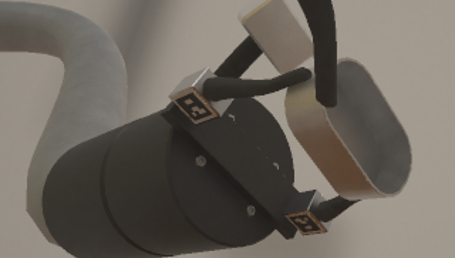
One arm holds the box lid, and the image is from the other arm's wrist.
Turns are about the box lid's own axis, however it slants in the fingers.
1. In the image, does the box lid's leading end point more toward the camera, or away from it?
Toward
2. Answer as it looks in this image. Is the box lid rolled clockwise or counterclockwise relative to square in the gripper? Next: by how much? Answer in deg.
Clockwise, 4°
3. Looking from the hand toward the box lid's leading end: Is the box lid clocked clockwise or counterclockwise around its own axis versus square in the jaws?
Counterclockwise
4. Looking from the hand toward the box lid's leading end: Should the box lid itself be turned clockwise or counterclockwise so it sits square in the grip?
Clockwise
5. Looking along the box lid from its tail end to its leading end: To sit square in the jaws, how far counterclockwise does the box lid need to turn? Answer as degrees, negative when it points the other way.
-4
